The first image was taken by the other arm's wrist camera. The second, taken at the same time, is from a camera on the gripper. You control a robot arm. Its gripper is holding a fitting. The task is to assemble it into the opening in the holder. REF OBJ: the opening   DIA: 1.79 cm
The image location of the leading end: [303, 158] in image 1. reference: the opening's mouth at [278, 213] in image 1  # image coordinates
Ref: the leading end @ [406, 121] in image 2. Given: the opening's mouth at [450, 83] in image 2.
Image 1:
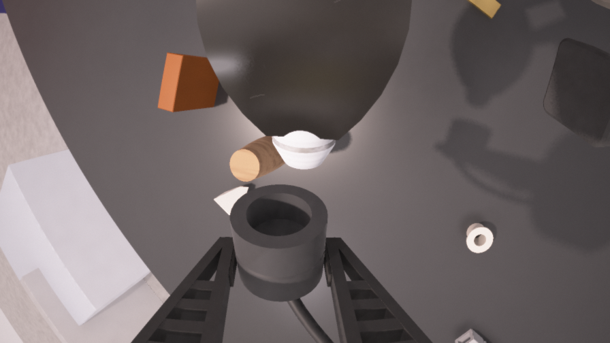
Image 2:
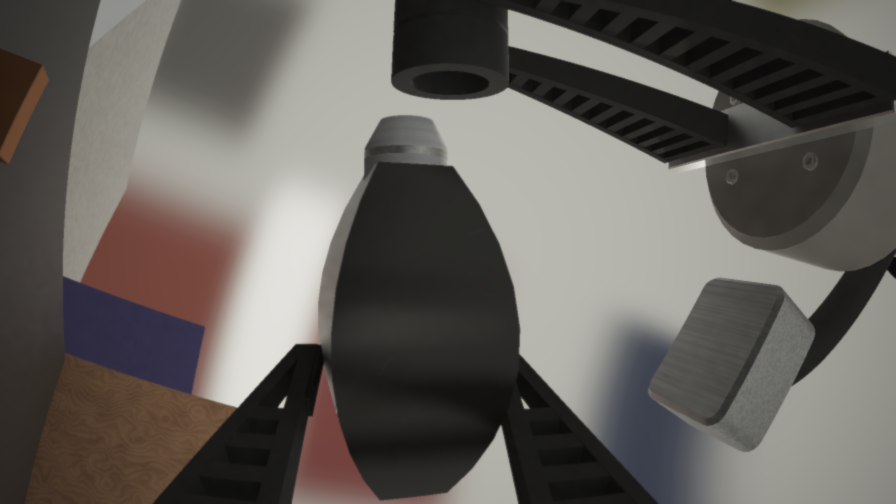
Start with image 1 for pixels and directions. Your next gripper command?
Shift the fitting 6.8 mm left and 10.2 mm to the near side. Then slide it straight in.
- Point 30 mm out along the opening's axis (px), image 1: [276, 110]
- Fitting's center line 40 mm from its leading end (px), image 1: [307, 10]
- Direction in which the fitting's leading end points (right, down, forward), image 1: [-0.02, 0.83, 0.55]
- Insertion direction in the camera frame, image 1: [-0.02, 0.83, 0.55]
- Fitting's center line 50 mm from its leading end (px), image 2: [403, 364]
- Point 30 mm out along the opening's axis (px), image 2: [448, 215]
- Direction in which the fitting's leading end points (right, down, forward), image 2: [0.02, -1.00, -0.02]
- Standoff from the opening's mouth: 11.2 mm
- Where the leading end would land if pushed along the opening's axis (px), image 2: [408, 70]
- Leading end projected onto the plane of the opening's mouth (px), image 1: [302, 190]

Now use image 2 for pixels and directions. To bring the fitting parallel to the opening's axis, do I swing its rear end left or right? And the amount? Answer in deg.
0°

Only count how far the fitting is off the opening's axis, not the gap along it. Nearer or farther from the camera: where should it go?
farther

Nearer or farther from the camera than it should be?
nearer
